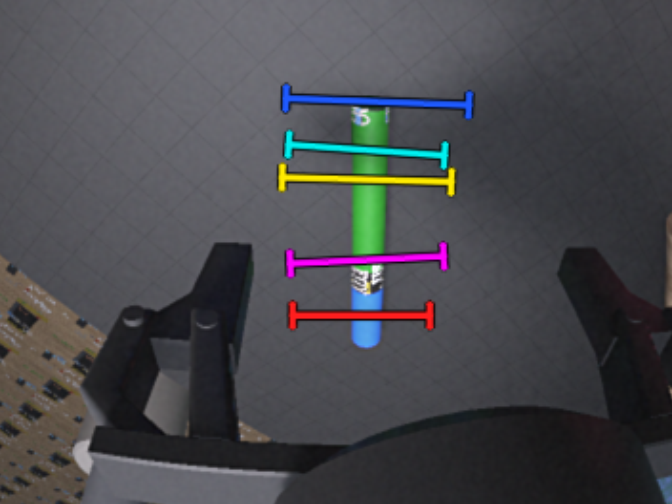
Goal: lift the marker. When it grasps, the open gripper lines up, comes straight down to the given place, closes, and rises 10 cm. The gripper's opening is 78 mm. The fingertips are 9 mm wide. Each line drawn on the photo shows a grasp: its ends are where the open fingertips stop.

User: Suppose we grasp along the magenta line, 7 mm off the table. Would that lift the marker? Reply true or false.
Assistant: true
